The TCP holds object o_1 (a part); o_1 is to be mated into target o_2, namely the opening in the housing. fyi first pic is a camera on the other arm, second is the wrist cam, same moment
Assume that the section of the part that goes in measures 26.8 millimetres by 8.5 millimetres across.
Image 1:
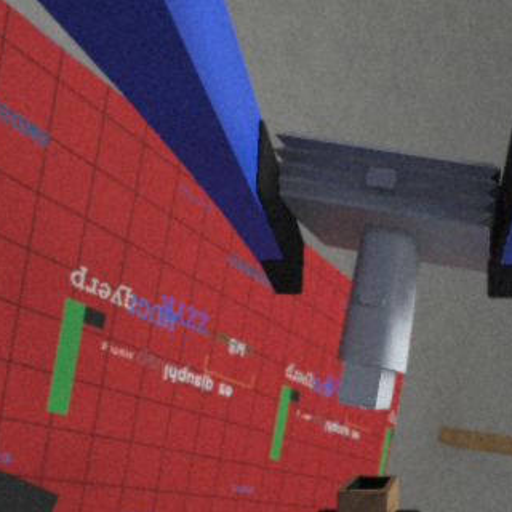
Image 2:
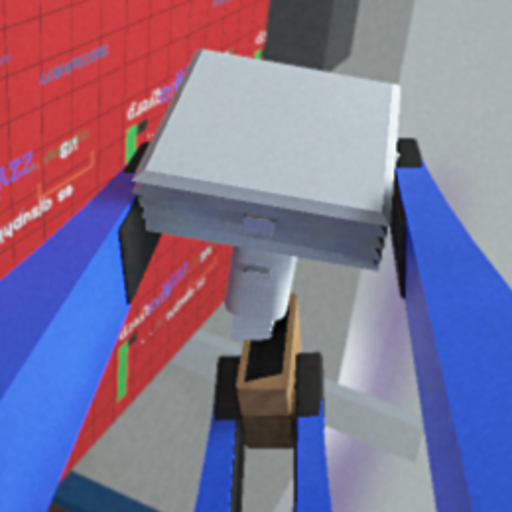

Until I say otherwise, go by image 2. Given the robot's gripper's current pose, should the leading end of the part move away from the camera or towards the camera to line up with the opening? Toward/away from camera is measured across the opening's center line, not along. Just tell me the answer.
away
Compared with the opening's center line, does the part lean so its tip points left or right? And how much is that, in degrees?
10° left
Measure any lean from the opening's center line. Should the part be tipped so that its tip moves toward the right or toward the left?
Its tip should move toward the right.
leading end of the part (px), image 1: (366, 406)
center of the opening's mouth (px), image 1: (369, 482)
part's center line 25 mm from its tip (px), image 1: (383, 302)
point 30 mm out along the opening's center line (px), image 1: (369, 365)
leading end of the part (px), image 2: (259, 302)
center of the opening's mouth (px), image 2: (268, 338)
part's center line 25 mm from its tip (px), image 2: (269, 224)
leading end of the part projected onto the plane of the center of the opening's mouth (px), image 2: (265, 357)
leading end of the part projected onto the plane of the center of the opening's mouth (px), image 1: (366, 485)
